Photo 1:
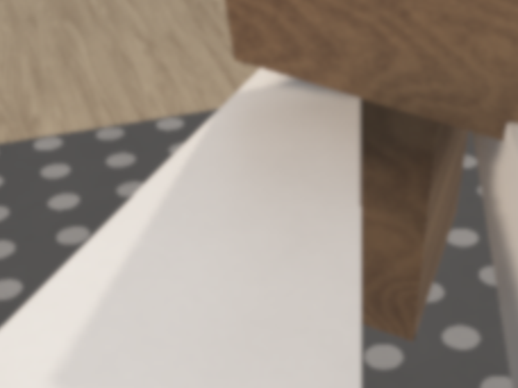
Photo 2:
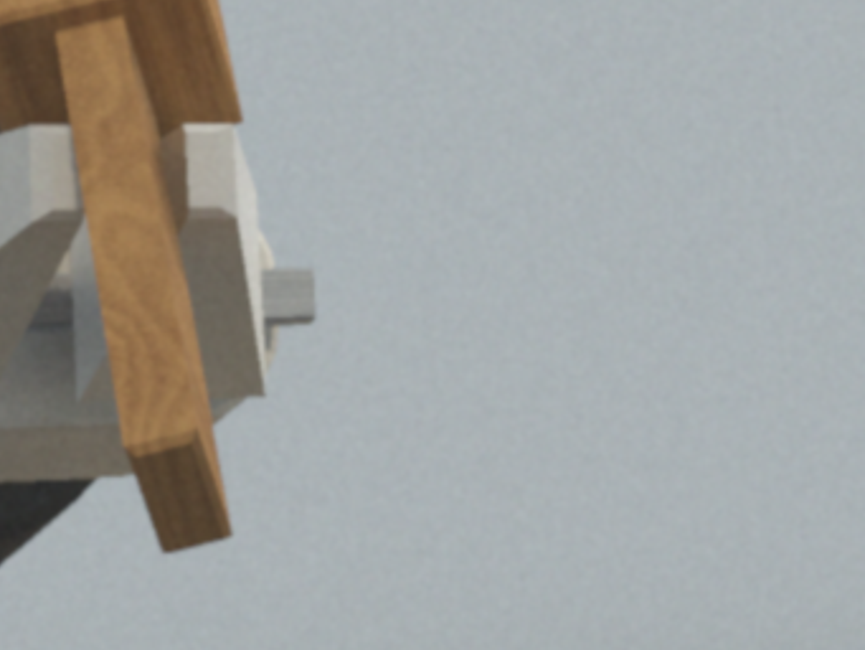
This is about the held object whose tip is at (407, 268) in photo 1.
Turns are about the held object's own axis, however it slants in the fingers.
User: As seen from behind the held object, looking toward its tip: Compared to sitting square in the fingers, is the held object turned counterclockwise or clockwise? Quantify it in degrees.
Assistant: Clockwise, 19 degrees
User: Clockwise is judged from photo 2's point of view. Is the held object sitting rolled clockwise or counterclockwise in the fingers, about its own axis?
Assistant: Counterclockwise
